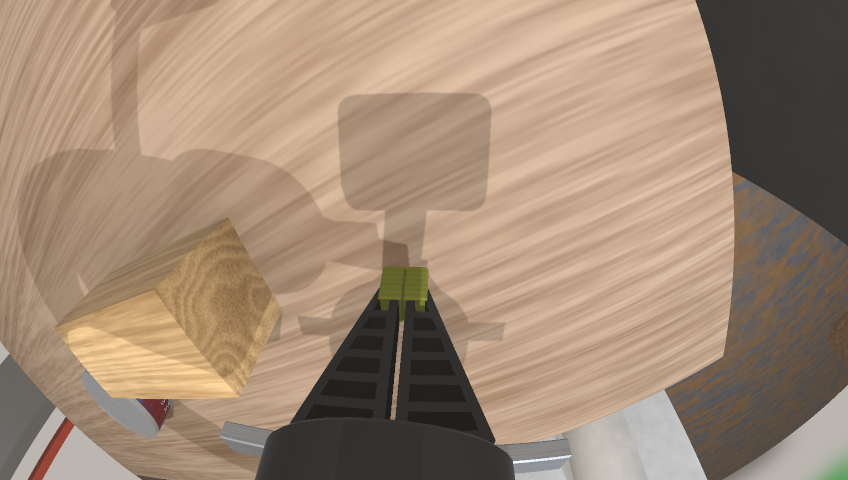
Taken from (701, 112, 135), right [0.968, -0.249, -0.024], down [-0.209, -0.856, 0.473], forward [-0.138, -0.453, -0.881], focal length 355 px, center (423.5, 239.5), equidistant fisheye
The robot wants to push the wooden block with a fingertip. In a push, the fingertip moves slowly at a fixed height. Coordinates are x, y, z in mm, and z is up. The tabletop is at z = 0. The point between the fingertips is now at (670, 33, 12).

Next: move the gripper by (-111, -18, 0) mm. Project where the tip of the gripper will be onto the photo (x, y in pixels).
(226, 338)

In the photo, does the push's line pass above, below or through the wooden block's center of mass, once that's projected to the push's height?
Below it

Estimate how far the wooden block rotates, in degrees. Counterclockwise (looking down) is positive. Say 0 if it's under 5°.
-27

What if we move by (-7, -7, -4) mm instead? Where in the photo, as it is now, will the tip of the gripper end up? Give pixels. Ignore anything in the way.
(395, 289)
